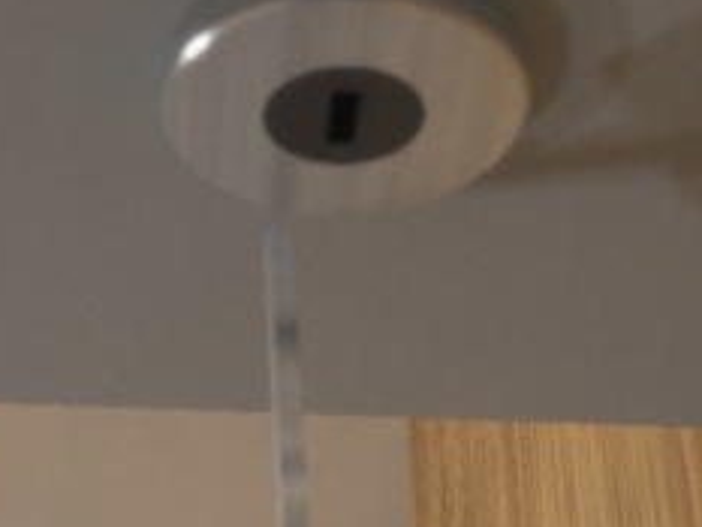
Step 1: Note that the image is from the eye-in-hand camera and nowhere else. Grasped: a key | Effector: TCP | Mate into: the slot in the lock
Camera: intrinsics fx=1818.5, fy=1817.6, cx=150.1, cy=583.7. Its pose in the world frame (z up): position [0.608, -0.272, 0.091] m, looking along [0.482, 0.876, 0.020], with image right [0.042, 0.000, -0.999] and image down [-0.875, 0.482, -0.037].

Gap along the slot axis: 0.2 mm

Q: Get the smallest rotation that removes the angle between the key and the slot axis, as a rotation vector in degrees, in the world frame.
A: [0, 4, 1]

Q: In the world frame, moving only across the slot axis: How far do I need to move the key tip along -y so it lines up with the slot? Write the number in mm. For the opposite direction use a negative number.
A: 15.3

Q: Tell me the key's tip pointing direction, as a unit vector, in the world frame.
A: [0.99, -0.14, 0.06]
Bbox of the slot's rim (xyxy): [324, 89, 363, 143]

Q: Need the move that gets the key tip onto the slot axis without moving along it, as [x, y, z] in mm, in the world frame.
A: [-2.0, -15.3, -4.0]
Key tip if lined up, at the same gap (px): (343, 119)
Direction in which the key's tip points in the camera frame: [-0.02, -0.94, 0.35]
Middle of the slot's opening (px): (343, 117)
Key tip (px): (277, 229)

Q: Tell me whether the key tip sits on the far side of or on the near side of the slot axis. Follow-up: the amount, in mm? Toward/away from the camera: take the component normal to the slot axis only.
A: Far side, 15.1 mm

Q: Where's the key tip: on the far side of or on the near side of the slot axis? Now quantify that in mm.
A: Far side, 15.1 mm
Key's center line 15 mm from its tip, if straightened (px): (274, 389)

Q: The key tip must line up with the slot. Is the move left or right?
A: Right
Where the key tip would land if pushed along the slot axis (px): (277, 227)

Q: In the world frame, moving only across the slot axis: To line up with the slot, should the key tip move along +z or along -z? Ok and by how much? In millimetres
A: -z, 4.0 mm
